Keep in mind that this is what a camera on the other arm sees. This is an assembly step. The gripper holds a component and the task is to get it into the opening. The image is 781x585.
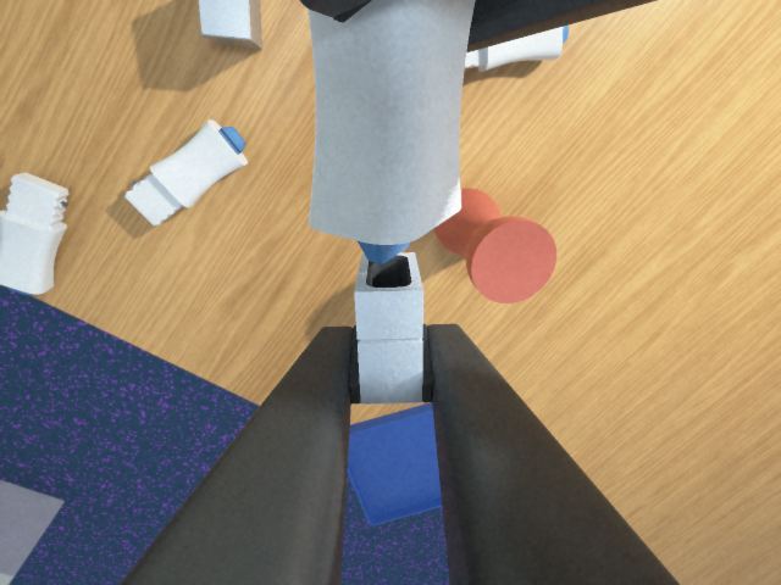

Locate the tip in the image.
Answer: [388, 252]

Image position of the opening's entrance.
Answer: [388, 269]

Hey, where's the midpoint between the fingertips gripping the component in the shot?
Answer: [384, 23]

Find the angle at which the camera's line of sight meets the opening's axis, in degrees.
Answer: 71.3°

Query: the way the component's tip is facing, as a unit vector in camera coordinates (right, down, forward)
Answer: [-0.03, 0.88, 0.48]

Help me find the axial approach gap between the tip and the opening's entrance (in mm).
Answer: 3 mm

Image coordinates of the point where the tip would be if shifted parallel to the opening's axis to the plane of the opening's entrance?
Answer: [389, 265]

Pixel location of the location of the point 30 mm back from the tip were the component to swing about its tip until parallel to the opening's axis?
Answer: [384, 84]

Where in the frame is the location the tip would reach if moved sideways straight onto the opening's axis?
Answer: [388, 256]

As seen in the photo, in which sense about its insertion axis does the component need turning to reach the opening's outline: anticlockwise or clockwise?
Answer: anticlockwise

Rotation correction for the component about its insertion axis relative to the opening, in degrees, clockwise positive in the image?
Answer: -30.2

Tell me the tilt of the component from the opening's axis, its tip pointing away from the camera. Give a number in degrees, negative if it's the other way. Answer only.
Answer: 6.8

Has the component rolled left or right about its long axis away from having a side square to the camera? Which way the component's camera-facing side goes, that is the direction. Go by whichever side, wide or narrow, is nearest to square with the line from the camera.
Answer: Left

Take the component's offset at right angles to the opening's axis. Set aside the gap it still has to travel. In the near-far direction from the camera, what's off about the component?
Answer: It's too far from the camera.

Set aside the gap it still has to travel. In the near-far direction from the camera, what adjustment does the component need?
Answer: Move it nearer the camera.

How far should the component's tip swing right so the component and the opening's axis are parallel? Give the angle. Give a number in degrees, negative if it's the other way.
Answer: 2.7

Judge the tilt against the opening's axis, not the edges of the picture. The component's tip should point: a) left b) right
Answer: b
